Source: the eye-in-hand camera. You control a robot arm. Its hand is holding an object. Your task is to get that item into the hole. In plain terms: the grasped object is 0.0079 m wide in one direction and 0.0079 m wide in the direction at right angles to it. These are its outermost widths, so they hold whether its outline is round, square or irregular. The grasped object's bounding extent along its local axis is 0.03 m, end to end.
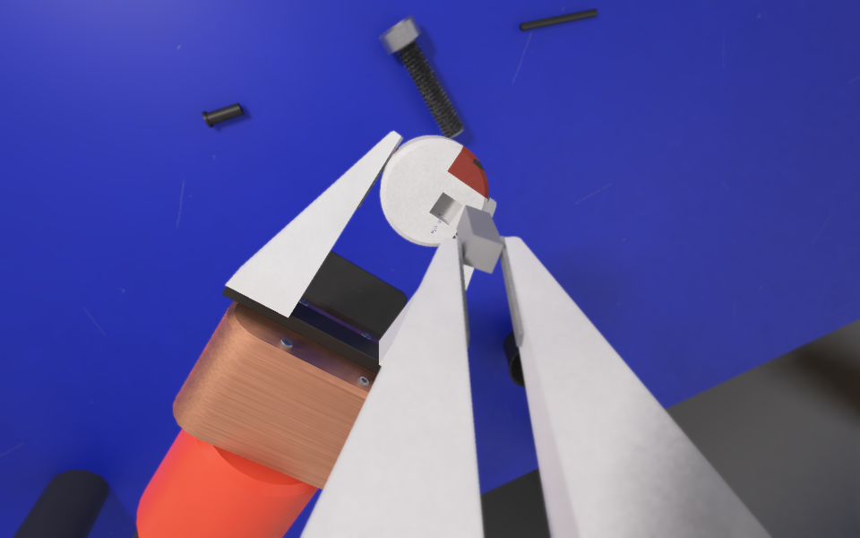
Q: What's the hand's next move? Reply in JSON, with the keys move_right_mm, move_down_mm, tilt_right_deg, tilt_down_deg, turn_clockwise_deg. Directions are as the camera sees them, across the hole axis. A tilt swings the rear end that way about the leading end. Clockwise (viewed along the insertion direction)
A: {"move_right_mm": -4.7, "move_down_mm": 3.0, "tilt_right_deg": 6, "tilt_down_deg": -1, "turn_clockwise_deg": 15}
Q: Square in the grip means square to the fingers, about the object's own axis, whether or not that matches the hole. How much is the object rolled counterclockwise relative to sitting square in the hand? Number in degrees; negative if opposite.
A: -21
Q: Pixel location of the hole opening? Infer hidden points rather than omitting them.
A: (446, 208)
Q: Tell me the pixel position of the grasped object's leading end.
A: (472, 220)
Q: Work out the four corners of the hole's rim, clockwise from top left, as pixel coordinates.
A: (443, 191), (462, 205), (448, 225), (429, 212)
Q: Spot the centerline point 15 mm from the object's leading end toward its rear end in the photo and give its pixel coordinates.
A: (477, 235)
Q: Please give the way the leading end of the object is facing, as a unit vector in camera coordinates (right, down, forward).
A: [0.01, -0.38, 0.93]
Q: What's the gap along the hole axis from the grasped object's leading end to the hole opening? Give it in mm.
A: 29 mm
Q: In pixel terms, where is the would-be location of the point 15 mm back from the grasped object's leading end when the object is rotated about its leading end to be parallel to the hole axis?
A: (482, 234)
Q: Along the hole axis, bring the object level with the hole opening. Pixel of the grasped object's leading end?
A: (458, 200)
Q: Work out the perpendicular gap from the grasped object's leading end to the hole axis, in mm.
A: 6
